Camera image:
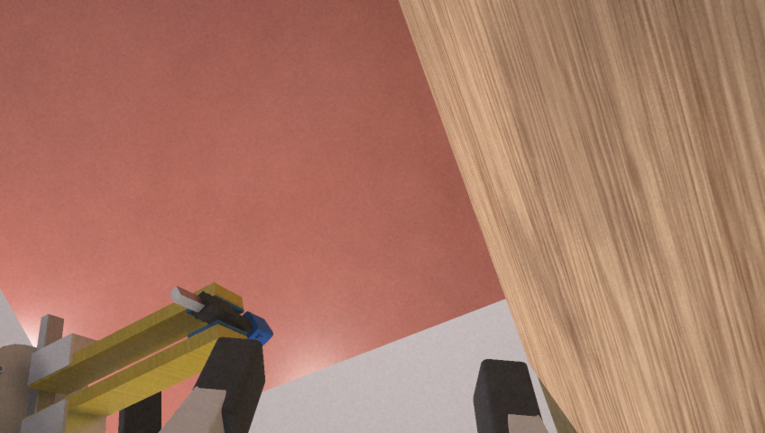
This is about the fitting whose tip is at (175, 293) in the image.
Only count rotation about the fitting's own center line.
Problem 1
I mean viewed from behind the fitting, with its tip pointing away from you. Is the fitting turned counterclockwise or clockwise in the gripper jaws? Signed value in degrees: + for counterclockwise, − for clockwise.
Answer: -22.1
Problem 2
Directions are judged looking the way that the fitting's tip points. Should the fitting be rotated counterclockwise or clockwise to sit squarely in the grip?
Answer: counterclockwise
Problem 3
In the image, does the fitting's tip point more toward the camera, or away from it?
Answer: toward
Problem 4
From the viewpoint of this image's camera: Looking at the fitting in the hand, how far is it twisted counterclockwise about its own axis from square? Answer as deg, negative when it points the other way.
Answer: 22.1
